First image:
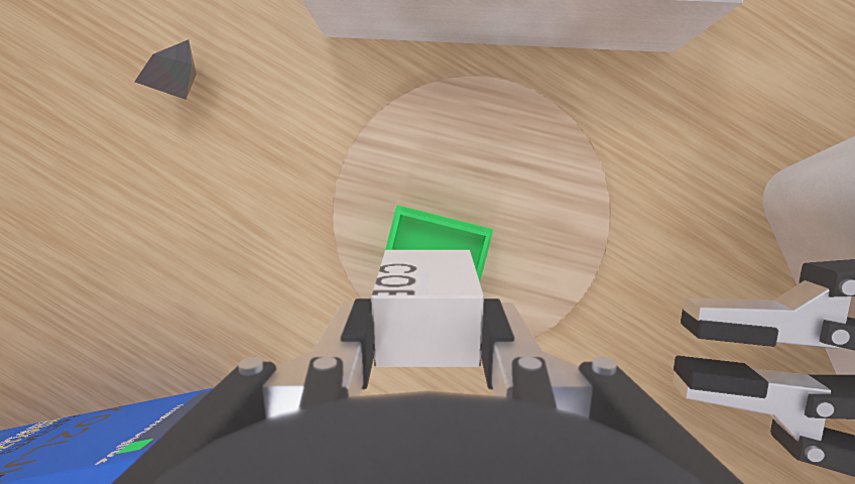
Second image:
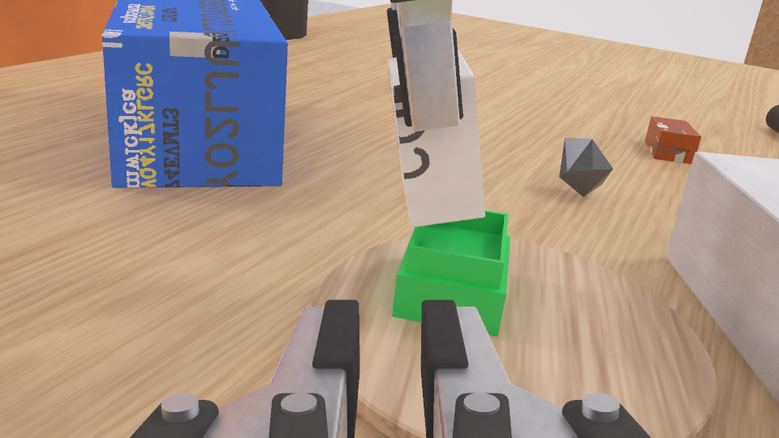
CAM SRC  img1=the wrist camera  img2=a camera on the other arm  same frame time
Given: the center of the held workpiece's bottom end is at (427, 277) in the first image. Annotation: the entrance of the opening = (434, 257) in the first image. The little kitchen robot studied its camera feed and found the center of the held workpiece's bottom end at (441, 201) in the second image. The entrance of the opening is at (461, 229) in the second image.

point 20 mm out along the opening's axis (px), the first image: (434, 262)
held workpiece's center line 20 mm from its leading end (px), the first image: (427, 300)
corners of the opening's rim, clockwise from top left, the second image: (428, 202), (504, 214), (500, 260), (413, 245)
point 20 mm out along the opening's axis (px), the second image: (471, 167)
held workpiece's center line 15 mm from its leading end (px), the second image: (436, 154)
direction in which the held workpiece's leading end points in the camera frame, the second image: [0.13, 0.89, 0.44]
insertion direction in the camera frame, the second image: [-0.10, 0.91, 0.40]
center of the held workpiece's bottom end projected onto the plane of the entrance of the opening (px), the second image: (438, 224)
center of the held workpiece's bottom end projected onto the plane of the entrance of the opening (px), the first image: (428, 275)
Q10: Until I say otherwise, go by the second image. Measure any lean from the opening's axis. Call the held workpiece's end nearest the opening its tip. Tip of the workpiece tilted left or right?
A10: Right
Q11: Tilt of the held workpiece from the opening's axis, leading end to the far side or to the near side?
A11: far side
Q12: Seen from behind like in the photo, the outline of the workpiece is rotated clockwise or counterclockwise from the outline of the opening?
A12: counterclockwise
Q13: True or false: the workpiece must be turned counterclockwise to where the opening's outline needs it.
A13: False
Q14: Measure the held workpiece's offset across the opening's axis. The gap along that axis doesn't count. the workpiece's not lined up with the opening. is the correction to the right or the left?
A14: to the right
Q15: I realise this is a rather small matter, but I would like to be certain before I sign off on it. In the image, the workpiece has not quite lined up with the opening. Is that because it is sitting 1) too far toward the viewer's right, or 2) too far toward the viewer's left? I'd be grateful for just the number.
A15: 2
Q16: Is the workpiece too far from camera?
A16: Yes
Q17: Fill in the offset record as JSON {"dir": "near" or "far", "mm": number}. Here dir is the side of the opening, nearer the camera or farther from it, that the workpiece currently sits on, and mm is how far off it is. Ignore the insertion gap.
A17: {"dir": "far", "mm": 1.2}
